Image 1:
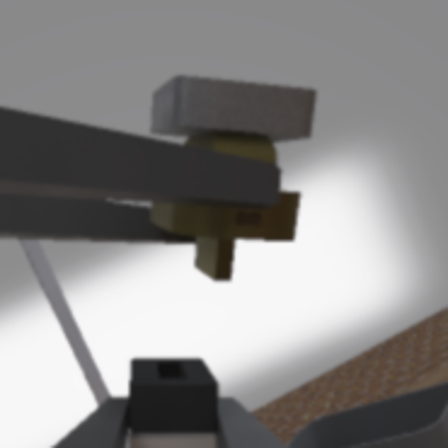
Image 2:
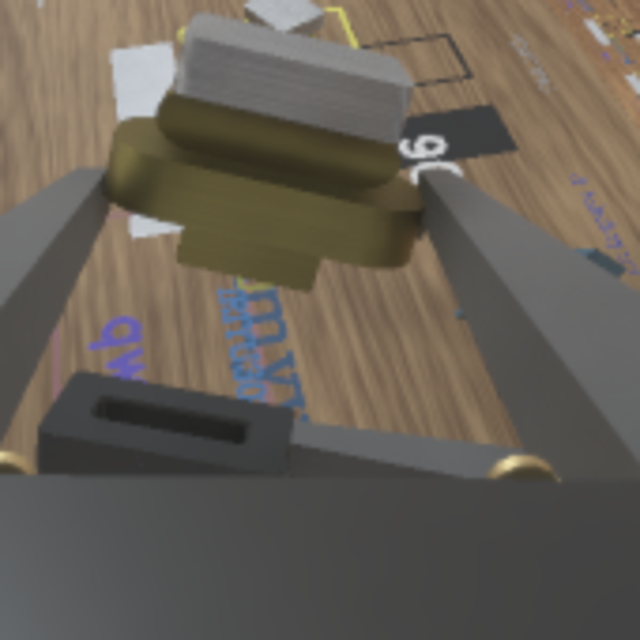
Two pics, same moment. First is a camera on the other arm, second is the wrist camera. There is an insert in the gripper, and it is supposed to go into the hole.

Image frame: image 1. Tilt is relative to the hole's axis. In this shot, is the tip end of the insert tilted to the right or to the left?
It's tilted to the left.
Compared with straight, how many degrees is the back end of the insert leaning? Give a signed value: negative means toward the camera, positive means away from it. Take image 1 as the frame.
-6°
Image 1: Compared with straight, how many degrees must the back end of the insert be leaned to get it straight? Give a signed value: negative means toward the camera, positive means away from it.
+6°
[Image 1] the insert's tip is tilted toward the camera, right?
no
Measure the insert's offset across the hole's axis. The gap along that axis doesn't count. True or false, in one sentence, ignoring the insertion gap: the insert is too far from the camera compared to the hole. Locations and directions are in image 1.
False, it is not too far from the camera.
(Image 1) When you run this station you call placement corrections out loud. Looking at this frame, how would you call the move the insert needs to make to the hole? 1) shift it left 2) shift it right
1
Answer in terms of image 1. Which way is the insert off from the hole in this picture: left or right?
right
